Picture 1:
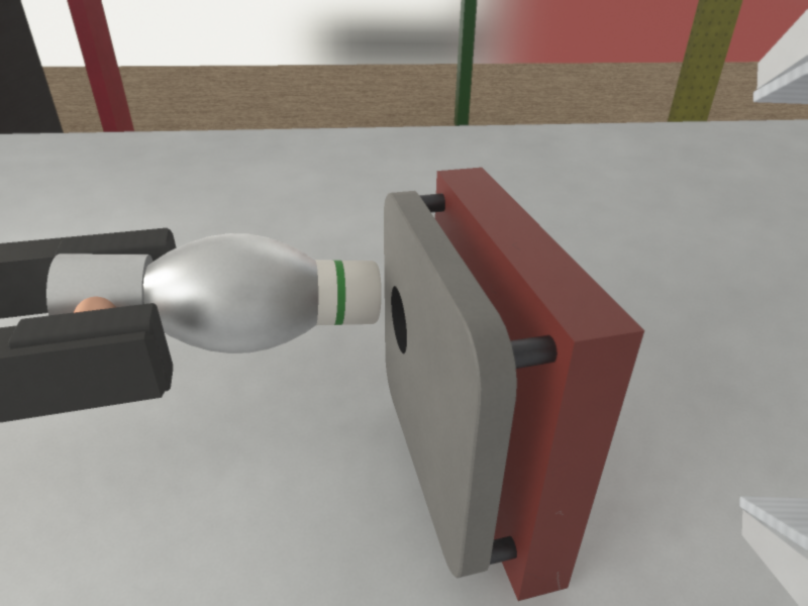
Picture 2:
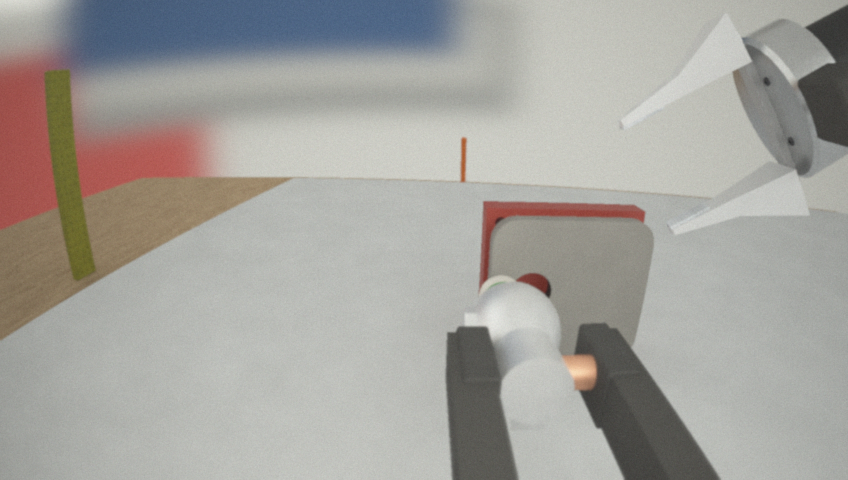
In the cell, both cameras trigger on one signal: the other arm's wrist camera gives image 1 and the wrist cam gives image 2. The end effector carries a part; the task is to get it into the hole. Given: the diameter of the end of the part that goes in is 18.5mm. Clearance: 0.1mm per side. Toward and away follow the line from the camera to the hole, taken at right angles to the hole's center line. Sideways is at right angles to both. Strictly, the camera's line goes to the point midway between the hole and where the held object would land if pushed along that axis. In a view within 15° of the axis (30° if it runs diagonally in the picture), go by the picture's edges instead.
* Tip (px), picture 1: [375, 292]
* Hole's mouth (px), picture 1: [398, 319]
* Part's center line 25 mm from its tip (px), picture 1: [287, 293]
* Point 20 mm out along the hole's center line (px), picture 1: [325, 330]
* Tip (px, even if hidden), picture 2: [500, 295]
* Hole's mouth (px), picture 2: [531, 292]
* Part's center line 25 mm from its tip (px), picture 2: [508, 316]
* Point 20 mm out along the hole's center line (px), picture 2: [541, 313]
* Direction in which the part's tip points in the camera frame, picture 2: [0.03, -0.20, 0.98]
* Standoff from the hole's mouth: 3.5 mm
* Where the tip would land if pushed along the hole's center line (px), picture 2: [498, 292]
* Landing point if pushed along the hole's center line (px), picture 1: [387, 290]
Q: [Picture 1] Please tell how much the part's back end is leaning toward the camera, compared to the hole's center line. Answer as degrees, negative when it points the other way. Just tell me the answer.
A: 2
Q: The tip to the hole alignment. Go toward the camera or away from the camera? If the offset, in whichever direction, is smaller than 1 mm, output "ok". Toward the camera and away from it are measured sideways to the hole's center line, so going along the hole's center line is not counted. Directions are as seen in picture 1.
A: Toward
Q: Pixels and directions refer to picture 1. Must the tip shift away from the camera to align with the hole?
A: No
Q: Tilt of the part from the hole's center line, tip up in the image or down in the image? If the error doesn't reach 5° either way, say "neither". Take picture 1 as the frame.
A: Down
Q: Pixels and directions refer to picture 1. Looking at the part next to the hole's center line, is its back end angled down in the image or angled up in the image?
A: Up
